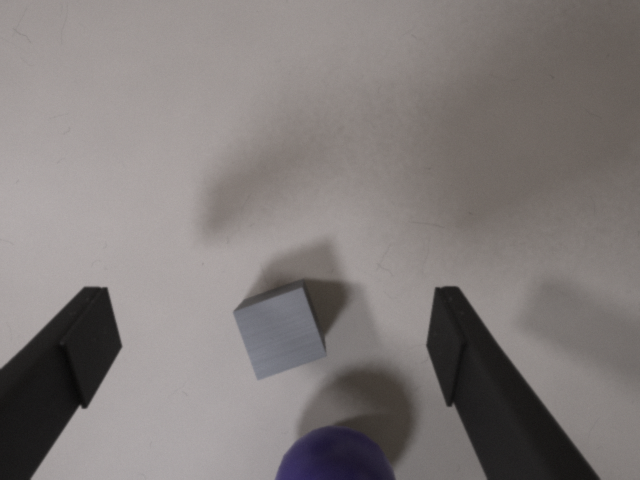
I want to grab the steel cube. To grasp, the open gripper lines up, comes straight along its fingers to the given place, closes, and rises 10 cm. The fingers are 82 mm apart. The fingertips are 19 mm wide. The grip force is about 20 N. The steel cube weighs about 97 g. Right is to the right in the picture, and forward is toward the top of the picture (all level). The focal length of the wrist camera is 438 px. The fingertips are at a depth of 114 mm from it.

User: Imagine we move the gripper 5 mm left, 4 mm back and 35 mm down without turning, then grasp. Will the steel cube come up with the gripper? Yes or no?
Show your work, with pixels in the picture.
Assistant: Open fingertips: [145, 307] and [386, 307]
Their height above the table: 11 mm
Way in: clear.
The fingers overlap it by 18 mm from their tips.
Width at the pads: 28 mm
Once gripped, the pads press on it head-on.
Weight: about 97 g
Center of mass: [282, 325]
The pads can hold that.
Answer: Yes

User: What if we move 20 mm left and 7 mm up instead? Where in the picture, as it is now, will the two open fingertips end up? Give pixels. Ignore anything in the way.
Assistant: [19, 323] and [355, 323]

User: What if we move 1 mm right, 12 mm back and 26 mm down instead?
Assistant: [155, 336] and [410, 336]

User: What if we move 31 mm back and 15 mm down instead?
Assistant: [140, 410] and [415, 408]
